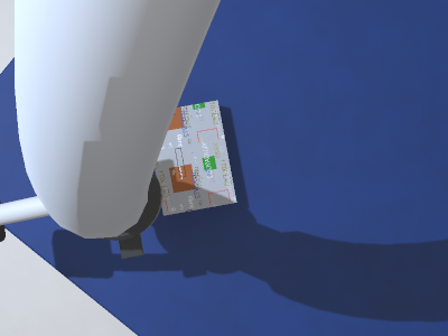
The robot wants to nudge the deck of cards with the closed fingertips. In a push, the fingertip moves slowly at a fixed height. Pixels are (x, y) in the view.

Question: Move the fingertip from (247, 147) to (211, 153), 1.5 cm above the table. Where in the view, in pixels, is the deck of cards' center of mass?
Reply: (190, 158)

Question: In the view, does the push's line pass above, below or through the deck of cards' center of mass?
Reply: Through it

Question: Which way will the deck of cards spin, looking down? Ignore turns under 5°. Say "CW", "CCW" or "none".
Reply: none
